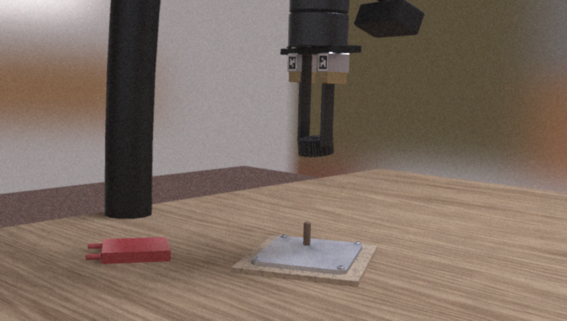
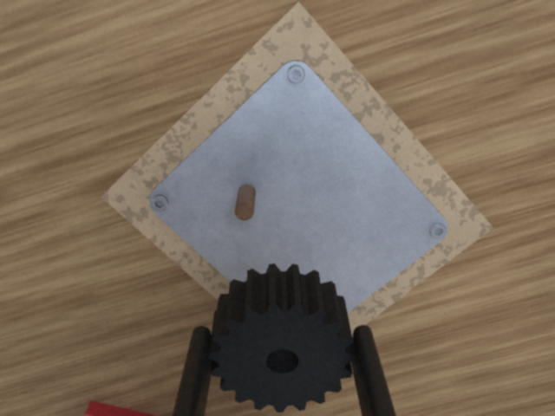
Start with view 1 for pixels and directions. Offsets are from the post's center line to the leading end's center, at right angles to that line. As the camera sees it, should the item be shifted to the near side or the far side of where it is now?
the far side
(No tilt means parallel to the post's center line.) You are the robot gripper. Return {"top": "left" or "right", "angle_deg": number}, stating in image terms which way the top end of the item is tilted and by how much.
{"top": "left", "angle_deg": 6}
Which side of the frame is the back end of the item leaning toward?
Left
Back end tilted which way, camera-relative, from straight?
Toward the camera.
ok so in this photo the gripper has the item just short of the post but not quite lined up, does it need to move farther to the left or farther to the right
farther to the left
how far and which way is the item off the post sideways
6.2 mm right
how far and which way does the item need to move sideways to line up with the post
6.2 mm left
